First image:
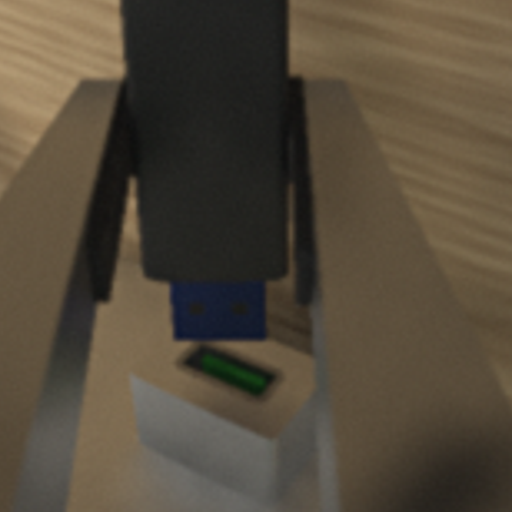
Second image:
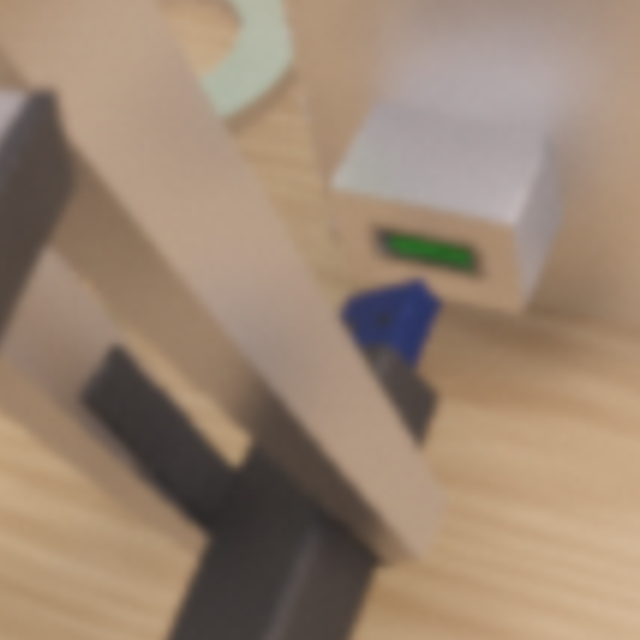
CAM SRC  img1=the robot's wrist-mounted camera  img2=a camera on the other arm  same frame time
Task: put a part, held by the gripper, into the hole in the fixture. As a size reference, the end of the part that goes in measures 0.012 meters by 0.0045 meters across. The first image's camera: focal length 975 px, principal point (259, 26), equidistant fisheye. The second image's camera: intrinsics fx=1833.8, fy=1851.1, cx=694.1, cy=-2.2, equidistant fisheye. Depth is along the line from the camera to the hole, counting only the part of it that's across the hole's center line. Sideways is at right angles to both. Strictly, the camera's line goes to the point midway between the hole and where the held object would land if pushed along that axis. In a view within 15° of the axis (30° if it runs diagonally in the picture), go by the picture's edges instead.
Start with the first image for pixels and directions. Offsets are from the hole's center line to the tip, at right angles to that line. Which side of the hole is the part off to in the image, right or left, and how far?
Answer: Left, 1.0 mm
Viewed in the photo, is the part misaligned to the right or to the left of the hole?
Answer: Left
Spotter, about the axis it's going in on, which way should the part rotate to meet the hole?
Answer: Clockwise
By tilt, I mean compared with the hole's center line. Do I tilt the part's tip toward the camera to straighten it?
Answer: No.
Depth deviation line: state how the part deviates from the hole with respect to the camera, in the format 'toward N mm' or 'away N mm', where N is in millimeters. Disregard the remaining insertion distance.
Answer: toward 1.8 mm
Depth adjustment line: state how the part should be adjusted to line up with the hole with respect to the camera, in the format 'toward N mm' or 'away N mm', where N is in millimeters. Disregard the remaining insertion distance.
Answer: away 1.8 mm
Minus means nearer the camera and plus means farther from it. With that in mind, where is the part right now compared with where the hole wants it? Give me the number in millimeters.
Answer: -1.8 mm
